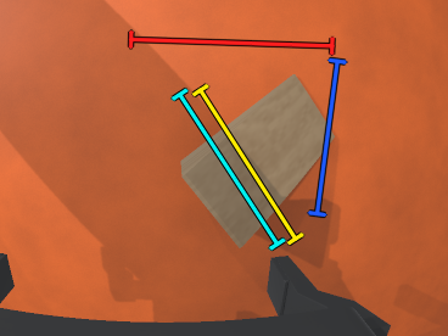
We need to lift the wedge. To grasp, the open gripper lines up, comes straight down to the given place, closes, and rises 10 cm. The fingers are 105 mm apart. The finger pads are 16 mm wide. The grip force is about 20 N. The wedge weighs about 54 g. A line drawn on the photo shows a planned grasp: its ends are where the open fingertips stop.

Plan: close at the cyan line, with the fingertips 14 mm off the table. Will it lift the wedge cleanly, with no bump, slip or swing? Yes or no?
Yes
